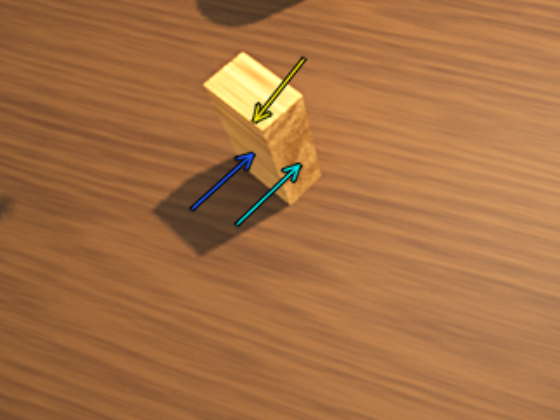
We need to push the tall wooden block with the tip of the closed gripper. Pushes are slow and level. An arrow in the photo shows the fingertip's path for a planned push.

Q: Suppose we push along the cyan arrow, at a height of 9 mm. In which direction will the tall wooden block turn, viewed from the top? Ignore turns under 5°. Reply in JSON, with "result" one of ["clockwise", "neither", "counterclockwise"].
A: {"result": "counterclockwise"}
